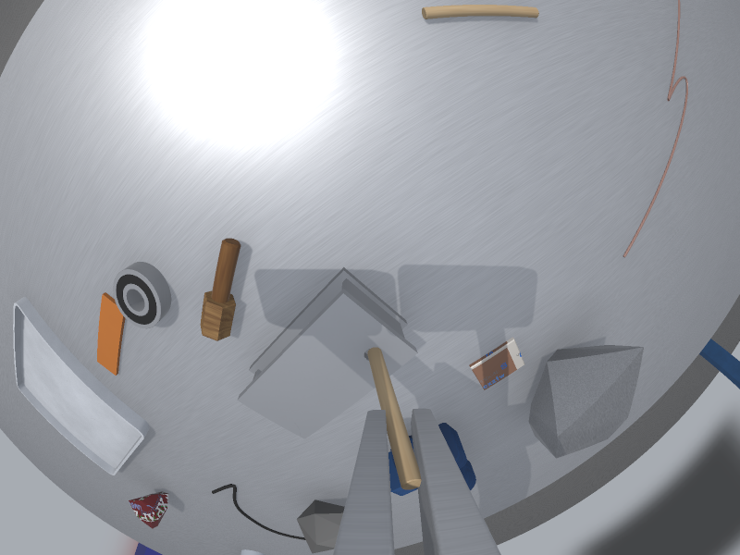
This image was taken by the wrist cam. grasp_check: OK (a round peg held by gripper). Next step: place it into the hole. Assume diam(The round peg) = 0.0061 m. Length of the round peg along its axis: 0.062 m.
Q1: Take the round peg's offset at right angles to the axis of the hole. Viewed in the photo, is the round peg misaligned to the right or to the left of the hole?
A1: Right
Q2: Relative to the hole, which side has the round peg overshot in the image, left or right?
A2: Right
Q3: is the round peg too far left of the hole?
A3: no
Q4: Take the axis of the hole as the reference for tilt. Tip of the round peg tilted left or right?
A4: Left
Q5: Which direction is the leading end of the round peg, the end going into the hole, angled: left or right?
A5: left
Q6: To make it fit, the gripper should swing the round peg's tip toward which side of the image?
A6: Right
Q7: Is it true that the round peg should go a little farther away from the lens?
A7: Yes
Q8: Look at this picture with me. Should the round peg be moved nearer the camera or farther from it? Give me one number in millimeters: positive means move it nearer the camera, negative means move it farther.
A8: -1.6 mm
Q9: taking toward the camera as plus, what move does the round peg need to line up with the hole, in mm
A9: -1.6 mm
